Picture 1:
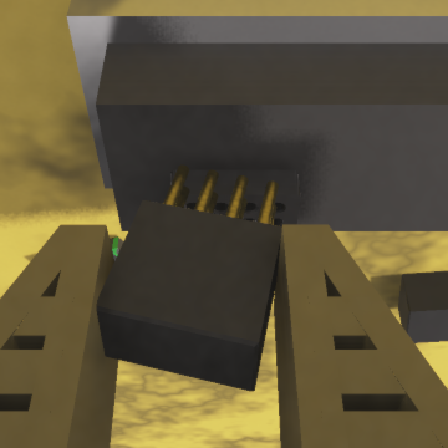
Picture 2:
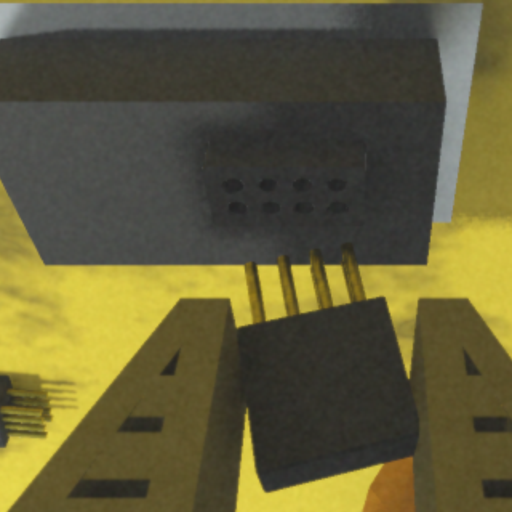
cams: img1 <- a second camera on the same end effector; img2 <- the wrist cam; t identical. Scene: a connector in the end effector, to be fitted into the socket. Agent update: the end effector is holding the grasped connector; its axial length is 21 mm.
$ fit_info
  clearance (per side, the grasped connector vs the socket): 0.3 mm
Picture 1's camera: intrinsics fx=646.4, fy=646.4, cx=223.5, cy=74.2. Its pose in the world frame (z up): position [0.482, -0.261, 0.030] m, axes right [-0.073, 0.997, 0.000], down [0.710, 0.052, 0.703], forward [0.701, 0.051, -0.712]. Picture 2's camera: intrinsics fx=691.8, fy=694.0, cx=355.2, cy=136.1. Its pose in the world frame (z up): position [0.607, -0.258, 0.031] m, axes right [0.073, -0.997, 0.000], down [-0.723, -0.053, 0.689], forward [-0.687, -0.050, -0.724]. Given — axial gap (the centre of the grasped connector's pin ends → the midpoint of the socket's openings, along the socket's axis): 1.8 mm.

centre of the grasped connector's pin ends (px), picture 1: (227, 187)
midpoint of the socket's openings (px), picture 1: (234, 215)

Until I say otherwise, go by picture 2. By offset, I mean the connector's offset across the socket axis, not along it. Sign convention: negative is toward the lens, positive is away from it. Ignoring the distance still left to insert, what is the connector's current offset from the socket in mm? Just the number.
8
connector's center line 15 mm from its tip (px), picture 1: (193, 295)
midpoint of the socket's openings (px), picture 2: (286, 198)

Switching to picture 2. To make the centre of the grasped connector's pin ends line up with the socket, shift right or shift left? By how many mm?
2 mm left

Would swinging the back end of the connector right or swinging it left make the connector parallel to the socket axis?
left

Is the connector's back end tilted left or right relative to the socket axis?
right
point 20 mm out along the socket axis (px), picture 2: (268, 381)
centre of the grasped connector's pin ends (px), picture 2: (299, 262)
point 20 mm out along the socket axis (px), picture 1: (237, 377)
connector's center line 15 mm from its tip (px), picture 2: (327, 399)

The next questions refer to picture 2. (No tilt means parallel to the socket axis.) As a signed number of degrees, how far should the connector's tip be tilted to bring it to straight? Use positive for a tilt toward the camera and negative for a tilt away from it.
-7°

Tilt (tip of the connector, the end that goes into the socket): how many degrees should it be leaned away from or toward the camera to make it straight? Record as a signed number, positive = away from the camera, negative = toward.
7°
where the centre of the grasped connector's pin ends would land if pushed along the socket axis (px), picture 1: (227, 175)
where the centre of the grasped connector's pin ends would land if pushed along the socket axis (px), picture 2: (300, 249)

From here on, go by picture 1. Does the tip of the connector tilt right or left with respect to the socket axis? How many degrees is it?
13 deg right
